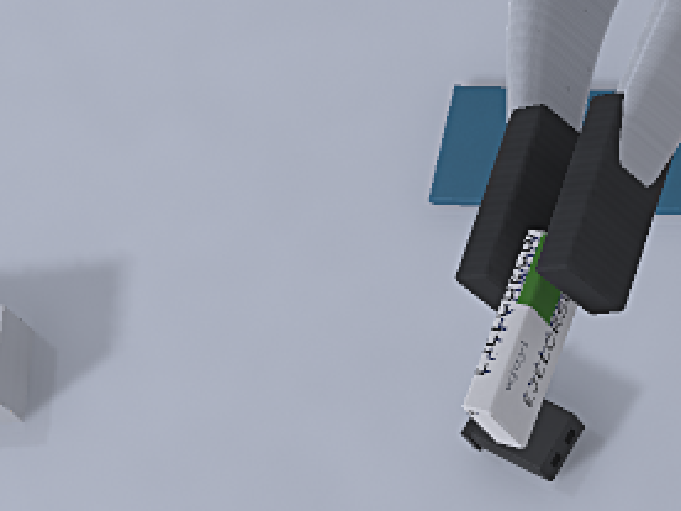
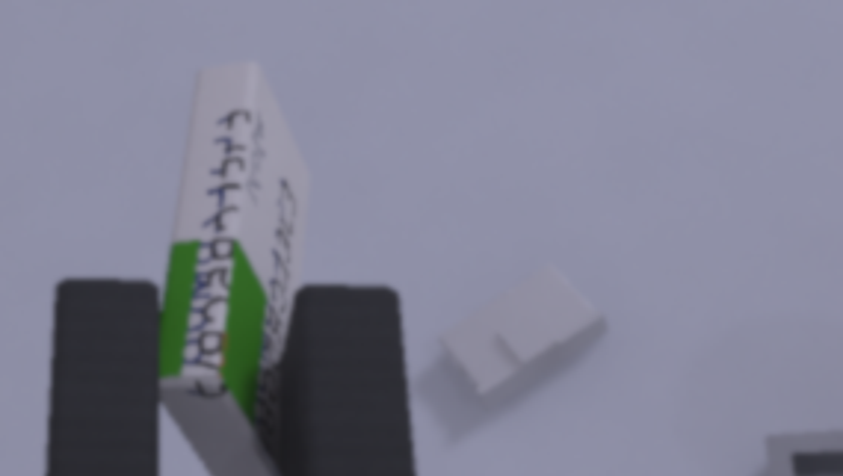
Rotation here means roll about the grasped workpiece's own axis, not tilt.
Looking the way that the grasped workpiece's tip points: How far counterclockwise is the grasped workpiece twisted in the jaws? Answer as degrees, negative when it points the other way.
+22.7
